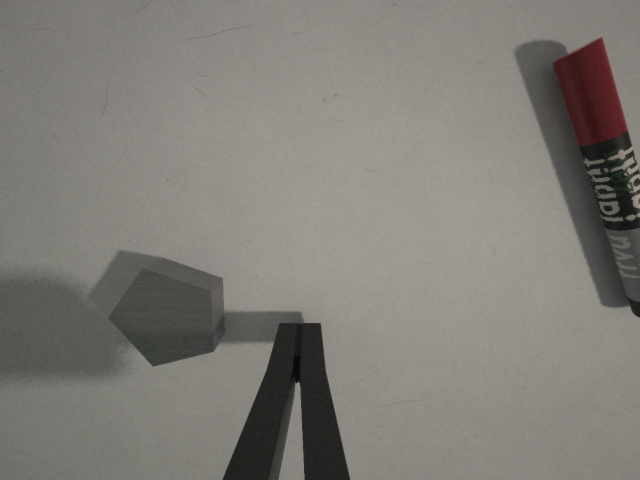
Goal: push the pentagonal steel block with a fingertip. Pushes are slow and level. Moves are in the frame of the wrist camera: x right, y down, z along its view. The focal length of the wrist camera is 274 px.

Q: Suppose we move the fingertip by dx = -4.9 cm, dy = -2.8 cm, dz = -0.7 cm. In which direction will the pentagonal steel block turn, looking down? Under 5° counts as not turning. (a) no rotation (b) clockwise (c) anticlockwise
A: c
